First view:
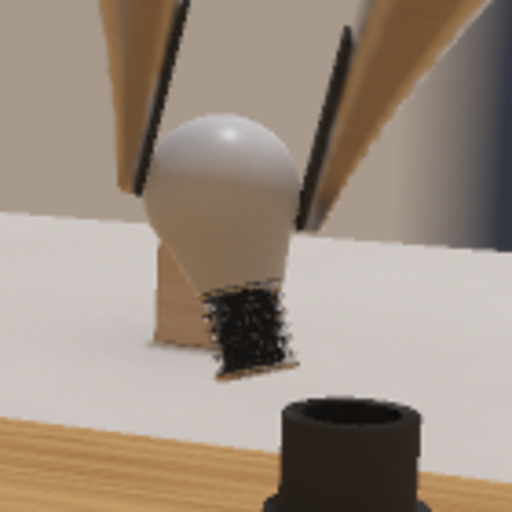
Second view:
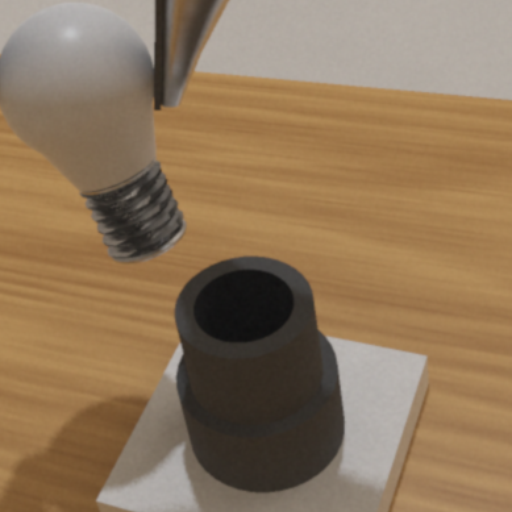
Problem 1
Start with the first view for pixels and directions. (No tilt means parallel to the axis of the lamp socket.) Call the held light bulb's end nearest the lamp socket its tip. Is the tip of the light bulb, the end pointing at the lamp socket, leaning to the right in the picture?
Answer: Yes
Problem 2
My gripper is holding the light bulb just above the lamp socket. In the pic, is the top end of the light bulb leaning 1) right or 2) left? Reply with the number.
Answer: 2
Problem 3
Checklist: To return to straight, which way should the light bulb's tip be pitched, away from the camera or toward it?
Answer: The tip should be pitched 16° away from the camera.
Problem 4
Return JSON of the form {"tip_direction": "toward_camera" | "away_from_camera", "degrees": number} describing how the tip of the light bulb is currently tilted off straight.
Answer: {"tip_direction": "toward_camera", "degrees": 16}
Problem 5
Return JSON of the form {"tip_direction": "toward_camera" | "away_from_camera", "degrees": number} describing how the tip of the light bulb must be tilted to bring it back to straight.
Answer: {"tip_direction": "away_from_camera", "degrees": 16}
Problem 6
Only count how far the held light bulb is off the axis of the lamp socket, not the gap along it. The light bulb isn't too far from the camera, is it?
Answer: Yes, it is.
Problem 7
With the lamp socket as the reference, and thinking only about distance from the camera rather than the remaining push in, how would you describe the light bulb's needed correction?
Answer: Closer to the camera
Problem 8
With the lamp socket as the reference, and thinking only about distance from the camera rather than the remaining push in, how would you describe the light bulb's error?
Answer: Further from the camera than the target
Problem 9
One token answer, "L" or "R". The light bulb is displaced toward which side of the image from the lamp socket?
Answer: L
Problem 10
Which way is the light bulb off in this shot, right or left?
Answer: It's off to the left.
